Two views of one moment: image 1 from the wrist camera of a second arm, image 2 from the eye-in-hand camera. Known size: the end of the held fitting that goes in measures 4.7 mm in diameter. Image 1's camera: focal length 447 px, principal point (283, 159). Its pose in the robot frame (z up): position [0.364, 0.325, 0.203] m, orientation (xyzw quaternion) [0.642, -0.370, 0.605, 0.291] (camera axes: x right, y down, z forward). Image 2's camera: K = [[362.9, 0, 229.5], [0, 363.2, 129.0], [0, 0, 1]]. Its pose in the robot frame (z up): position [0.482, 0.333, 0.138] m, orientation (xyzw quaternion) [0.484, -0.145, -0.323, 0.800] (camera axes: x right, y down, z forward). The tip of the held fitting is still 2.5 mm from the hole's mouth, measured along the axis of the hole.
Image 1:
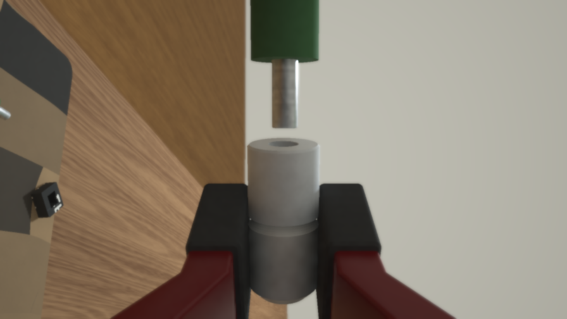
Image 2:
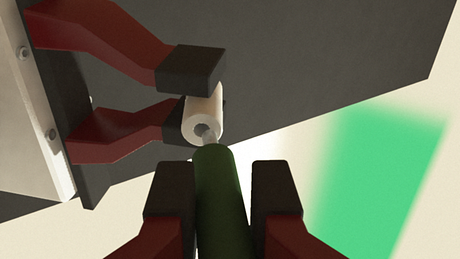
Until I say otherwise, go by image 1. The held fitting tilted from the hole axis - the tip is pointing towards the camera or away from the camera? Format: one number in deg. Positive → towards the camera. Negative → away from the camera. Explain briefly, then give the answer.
If it were straight, the held fitting would be seen about 81° from end-on
It's seen about 87° from end-on
Its back end leans 87 - 81 = 6° away from the camera, so its tip points towards the camera
=> 6
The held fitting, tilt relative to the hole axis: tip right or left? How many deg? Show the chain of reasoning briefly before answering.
Tip at (284, 127)
20 mm back along its center line: (284, 16)
If it were straight, that would be at (284, 14)
The difference has a component of 0.1 px left
At about 5.65 px/mm, that's 0.1 / 5.65 = 0.0 mm
Its back end leans asin(0.0 / 20) = 0° that way
=> 0 degrees
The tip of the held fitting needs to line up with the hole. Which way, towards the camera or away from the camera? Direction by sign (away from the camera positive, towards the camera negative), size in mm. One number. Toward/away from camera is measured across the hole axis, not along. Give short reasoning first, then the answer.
Image 1: tip at (284, 127), hole at (283, 143)
Image 2: tip at (209, 135), hole at (201, 130)
Let g be the gap along the axis, d the offset away from image 1's camera, and s the offset to the right in image 1
s ≈ 0.2 mm
In image 1 it looks 2.9 mm out along the axis: 0.98 g + 0.19 d = 2.9
In image 2 it looks 2.5 mm across the axis (right is positive): 1.0 d + 0.1 s = 2.5
Solving: g = 2.5 mm, d = 2.5 mm
=> -2.5
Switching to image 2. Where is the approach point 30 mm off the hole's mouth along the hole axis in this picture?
(196, 199)
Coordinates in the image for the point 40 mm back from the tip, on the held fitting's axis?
(224, 239)
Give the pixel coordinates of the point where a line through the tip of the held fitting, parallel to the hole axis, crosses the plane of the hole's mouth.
(209, 130)
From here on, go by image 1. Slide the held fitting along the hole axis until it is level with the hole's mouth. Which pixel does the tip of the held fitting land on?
(284, 141)
